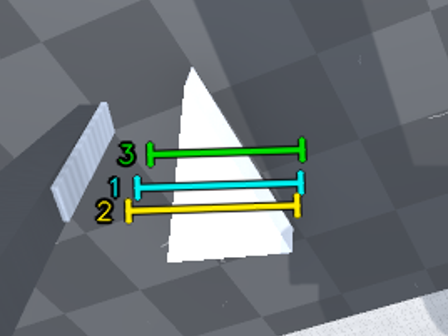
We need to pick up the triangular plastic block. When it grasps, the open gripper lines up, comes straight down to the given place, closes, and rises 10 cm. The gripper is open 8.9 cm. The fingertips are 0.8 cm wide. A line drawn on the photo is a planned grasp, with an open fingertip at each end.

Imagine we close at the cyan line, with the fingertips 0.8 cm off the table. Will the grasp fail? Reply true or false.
false
